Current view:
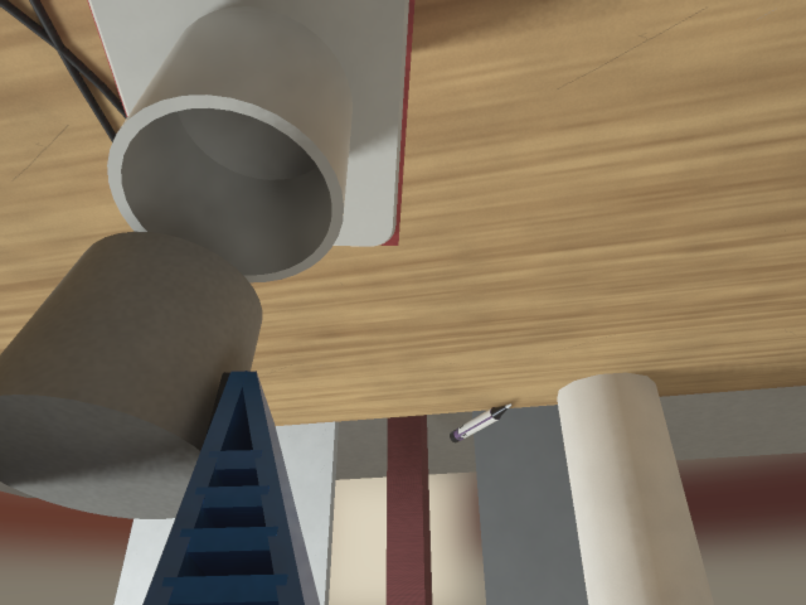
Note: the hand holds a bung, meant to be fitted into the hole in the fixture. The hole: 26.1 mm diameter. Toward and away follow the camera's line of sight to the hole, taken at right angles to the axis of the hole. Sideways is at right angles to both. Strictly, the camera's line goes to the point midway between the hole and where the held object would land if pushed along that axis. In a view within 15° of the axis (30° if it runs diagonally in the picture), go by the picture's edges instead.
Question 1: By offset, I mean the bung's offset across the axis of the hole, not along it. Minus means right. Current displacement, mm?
2.7 mm
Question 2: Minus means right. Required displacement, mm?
-2.7 mm
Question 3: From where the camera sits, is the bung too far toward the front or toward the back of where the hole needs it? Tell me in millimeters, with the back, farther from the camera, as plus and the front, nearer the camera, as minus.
+13.6 mm
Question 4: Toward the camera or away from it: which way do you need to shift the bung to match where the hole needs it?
Toward
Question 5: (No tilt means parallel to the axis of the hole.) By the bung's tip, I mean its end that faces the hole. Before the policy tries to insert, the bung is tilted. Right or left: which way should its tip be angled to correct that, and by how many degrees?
Left, 4 degrees
